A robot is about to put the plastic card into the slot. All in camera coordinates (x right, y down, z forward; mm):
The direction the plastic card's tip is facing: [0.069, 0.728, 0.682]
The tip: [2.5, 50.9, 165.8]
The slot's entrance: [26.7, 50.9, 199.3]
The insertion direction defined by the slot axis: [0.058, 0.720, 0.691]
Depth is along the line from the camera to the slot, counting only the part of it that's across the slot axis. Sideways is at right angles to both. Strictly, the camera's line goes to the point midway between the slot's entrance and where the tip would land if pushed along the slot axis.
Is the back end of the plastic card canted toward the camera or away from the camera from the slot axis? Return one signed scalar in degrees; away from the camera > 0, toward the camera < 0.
1
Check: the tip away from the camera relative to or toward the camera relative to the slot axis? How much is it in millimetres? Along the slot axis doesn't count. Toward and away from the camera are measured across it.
25.4 mm toward
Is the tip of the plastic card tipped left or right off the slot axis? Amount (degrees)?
1° right
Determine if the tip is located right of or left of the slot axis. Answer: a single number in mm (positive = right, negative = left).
-21.5
